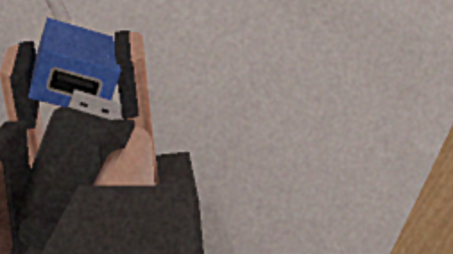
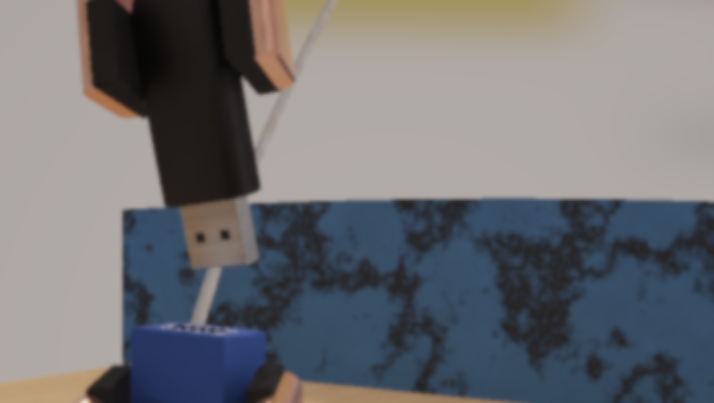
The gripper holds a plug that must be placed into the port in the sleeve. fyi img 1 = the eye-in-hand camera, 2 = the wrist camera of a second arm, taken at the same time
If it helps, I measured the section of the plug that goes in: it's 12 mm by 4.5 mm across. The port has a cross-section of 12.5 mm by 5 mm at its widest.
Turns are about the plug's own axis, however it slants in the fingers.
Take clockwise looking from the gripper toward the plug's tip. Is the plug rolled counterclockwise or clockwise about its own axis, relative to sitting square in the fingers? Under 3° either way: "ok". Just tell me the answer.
clockwise

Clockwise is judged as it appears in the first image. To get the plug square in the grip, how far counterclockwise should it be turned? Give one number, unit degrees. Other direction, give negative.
20.4

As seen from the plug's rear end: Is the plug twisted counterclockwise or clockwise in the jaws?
clockwise
